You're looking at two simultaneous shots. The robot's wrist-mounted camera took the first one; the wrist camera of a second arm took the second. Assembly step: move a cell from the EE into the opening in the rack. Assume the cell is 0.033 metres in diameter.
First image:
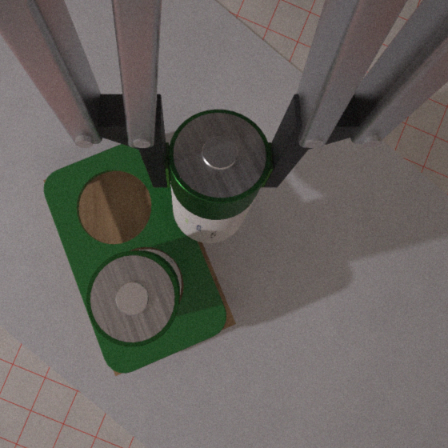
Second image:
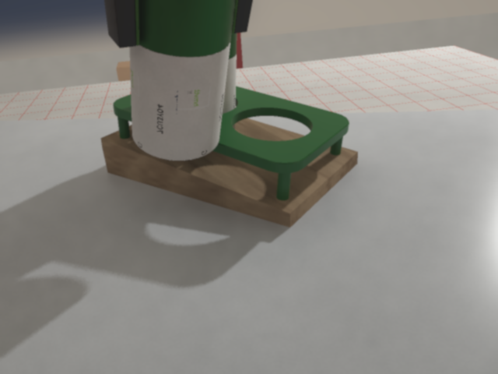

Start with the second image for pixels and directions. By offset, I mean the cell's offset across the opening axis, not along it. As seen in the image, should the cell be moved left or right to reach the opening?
Right
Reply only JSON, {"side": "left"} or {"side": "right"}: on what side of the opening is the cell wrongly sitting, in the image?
{"side": "left"}
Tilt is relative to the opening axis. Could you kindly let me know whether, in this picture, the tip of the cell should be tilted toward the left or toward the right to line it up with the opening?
The tip should be tilted toward the right.
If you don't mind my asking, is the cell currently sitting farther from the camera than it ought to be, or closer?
closer
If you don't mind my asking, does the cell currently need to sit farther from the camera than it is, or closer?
farther
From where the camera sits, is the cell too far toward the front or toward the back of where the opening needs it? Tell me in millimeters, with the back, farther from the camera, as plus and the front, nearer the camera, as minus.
-22.0 mm
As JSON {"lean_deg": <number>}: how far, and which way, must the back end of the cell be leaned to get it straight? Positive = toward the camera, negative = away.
{"lean_deg": -9.9}
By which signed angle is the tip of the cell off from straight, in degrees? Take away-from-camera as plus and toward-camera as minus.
+9.9°
